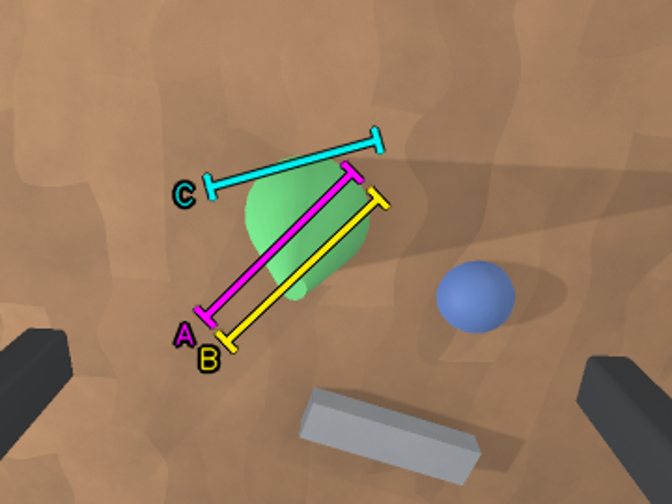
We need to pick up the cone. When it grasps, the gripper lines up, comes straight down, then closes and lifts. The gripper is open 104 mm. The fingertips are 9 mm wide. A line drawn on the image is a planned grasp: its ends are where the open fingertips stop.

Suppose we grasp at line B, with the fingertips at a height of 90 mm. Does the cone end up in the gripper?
Yes
